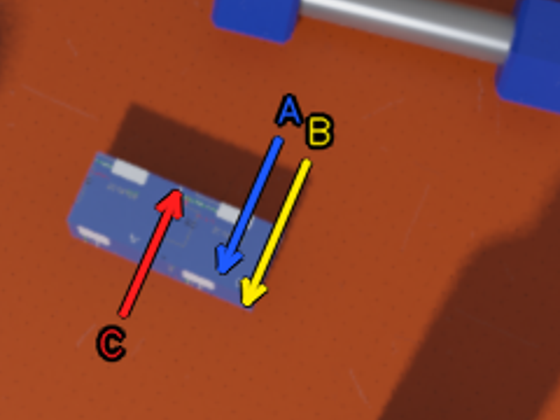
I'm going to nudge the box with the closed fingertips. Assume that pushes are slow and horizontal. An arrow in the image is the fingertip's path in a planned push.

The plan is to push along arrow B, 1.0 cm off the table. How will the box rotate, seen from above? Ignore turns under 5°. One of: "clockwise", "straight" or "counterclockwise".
clockwise

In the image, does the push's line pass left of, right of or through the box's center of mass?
Right of it

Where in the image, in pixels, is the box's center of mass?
(175, 232)

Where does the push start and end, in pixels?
From (306, 162) to (247, 301)
